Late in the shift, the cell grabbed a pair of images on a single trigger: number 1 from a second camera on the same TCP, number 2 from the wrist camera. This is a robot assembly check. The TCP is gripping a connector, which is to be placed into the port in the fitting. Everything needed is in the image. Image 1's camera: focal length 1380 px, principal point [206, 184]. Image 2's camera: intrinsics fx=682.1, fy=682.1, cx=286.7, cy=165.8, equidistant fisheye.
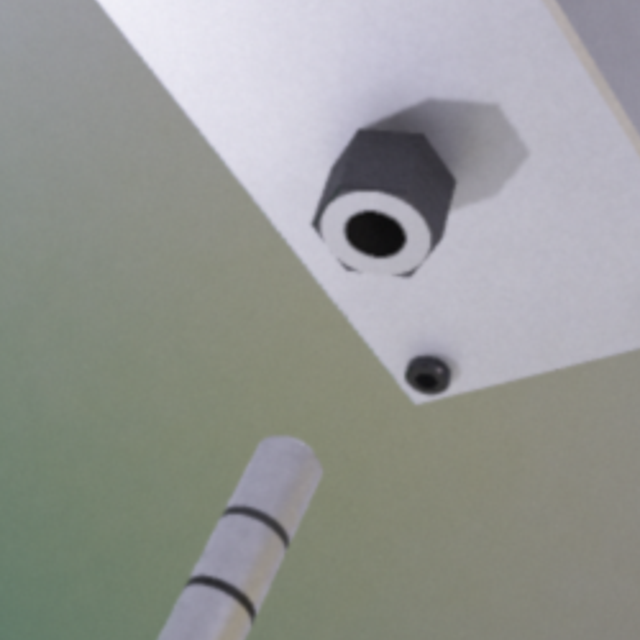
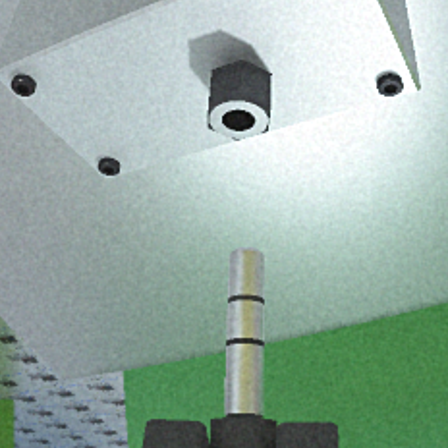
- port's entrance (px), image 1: [375, 234]
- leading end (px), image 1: [293, 452]
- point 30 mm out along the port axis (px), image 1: [309, 453]
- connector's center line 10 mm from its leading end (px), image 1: [251, 538]
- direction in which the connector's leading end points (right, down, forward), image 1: [0.41, -0.62, 0.67]
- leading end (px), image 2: [247, 251]
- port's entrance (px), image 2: [238, 120]
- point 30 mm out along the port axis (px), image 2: [231, 254]
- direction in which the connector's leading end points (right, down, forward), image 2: [0.00, -0.88, 0.47]
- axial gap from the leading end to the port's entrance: 28.0 mm
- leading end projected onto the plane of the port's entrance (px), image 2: [252, 128]
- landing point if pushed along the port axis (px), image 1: [355, 251]
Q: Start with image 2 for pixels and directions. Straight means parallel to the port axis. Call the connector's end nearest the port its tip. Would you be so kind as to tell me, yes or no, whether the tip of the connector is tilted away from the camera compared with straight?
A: No
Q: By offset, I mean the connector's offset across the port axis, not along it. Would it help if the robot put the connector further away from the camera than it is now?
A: No
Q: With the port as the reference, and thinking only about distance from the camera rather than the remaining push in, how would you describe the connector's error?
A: Further from the camera than the target
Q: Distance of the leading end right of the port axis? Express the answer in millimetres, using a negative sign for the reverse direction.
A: 2.8
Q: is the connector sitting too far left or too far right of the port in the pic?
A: too far right
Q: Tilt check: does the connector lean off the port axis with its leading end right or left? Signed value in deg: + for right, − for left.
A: -1
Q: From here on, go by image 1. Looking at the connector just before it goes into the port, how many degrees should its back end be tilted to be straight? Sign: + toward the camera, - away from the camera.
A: +3°
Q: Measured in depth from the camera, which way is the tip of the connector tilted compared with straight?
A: Toward the camera
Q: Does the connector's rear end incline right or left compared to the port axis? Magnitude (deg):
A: 8° left
